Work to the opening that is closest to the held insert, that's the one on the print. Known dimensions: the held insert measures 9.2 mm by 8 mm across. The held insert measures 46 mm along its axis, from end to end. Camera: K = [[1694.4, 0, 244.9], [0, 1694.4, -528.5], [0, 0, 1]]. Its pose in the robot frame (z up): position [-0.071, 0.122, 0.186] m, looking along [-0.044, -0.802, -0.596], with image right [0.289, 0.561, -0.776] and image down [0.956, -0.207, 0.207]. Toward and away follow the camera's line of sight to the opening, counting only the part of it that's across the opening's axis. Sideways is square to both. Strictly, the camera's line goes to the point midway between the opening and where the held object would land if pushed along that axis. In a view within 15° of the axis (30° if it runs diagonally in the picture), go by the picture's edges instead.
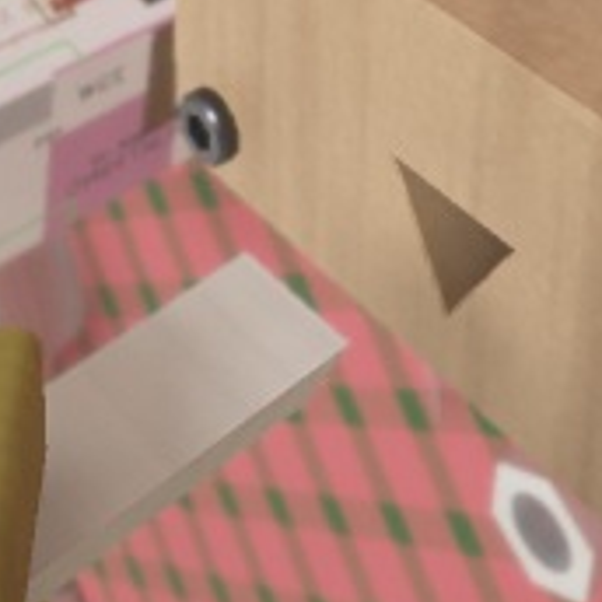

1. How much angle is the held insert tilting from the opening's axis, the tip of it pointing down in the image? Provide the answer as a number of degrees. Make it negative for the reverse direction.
-2
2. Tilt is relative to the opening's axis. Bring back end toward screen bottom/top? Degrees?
Toward screen top, 2°
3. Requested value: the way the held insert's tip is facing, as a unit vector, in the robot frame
[-0.05, 0.04, -1.00]
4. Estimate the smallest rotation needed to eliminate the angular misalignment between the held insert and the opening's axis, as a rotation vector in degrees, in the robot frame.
[-2, -3, 0]
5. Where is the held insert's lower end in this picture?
(299, 332)
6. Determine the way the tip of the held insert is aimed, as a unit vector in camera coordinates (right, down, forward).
[0.78, -0.26, 0.57]
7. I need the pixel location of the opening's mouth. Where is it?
(448, 240)
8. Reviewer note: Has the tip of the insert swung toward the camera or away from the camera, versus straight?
The tip has swung 3° toward the camera.
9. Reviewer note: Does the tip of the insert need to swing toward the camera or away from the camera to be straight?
The tip needs to swing 3° away from the camera.
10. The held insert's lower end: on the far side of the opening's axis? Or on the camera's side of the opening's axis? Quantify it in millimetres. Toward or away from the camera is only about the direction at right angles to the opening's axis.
camera's side, 3 mm
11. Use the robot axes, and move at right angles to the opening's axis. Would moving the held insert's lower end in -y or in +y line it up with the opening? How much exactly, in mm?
-y, 3 mm
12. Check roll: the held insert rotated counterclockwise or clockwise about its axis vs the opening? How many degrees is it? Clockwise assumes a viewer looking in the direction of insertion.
counterclockwise, 3°
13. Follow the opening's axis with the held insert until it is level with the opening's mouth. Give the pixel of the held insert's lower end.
(467, 219)
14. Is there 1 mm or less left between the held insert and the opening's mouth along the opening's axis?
no
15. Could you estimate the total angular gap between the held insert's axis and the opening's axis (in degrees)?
4°
